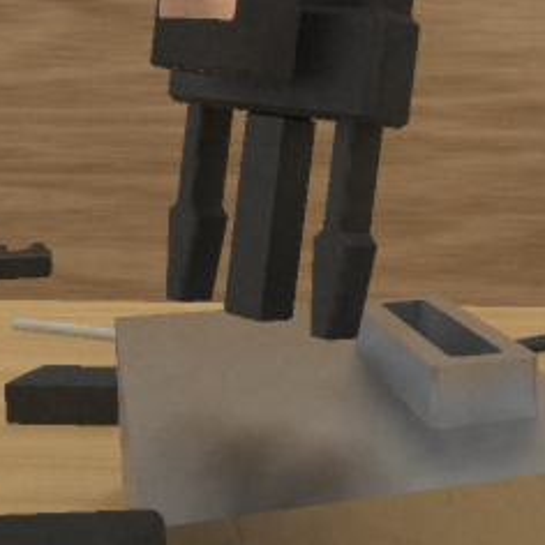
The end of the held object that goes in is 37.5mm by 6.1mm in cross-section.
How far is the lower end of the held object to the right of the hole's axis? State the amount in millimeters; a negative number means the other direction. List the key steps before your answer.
Leading end at [257, 317], hole at [436, 325]
Gap along the axis ≈ 1.8 mm
Pushed straight in, it lands at [258, 329]
Its miss has a component of 177.9 px to the left
Scale that way ≈ 7.1 px/mm
Offset = 177.9 / 7.1 = 25.1 mm
Answer: -25.1
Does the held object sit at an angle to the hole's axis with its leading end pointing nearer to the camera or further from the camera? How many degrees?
nearer, 3 deg
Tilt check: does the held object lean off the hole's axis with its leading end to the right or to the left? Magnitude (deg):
left, 8 deg
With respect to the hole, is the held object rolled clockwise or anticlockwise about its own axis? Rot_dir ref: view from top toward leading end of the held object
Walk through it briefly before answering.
Across its leading end, its midline runs from [241, 318] to [274, 316]
Matched to the hole, that would run from [235, 315] to [279, 318]
So it's rolled about 34° anticlockwise
Answer: anticlockwise
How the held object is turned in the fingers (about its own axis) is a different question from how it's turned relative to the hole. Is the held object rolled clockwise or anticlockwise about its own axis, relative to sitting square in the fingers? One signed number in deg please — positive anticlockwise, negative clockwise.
5
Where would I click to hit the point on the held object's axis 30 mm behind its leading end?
[282, 107]
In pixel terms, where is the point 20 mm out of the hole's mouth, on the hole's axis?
[434, 188]
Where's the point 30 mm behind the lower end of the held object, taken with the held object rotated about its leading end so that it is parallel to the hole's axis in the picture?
[251, 104]
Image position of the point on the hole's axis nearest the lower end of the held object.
[436, 313]
